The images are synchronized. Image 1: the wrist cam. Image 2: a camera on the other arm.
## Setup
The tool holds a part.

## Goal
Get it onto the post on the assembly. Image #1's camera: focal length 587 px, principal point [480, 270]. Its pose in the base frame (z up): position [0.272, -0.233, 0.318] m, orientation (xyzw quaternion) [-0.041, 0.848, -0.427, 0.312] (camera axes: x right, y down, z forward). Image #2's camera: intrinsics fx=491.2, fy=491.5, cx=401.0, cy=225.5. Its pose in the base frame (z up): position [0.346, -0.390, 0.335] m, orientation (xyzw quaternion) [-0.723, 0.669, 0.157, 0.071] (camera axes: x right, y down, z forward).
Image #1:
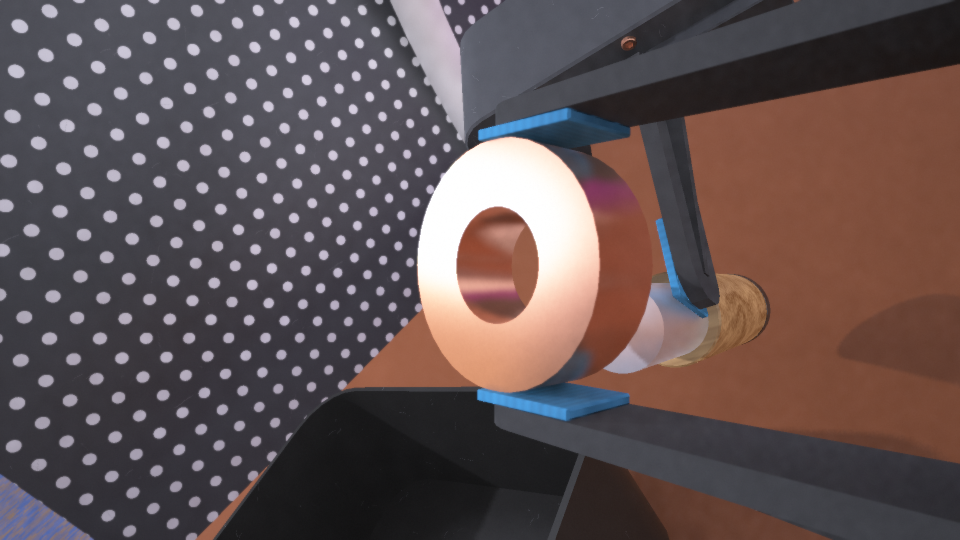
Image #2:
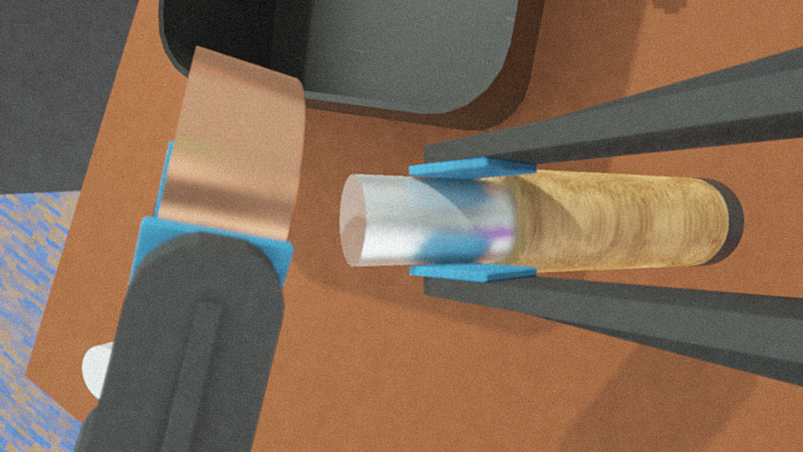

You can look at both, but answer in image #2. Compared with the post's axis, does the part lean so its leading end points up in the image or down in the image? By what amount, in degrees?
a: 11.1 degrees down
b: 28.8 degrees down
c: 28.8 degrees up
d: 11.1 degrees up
a
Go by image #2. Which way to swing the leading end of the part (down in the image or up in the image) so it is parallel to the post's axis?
up
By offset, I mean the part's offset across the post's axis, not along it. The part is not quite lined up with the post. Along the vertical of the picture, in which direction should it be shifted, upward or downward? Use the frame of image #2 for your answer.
Downward
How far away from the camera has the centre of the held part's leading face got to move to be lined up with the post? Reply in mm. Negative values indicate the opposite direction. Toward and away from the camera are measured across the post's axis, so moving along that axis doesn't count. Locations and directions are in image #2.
16.9
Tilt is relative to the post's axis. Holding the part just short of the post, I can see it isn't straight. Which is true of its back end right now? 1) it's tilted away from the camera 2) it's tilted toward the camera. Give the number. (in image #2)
2
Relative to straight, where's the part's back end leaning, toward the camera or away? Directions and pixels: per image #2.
It's leaning toward the camera.
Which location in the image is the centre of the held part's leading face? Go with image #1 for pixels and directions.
[550, 265]
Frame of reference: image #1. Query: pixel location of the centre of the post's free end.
[619, 328]
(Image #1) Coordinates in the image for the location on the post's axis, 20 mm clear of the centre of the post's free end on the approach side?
[585, 333]
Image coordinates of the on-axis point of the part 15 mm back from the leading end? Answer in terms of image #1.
[504, 265]
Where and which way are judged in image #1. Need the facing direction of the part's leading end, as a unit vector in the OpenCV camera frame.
[0.73, 0.00, 0.68]
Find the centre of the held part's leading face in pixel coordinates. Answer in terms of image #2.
[264, 210]
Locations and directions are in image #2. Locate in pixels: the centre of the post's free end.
[351, 220]
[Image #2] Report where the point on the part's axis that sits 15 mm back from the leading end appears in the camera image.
[183, 193]
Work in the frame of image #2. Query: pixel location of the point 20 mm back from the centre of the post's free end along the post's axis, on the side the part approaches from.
[269, 220]
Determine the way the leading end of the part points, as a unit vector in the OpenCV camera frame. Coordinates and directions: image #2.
[0.88, 0.19, 0.43]
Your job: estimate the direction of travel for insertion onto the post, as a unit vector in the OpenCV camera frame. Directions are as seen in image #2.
[0.92, 0.00, 0.38]
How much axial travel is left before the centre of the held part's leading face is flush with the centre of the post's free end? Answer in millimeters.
23.2 mm
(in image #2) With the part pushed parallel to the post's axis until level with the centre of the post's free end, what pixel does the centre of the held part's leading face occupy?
[374, 211]
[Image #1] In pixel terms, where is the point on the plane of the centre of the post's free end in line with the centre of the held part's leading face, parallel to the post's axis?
[592, 267]
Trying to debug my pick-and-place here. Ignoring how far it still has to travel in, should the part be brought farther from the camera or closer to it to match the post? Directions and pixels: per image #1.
Closer
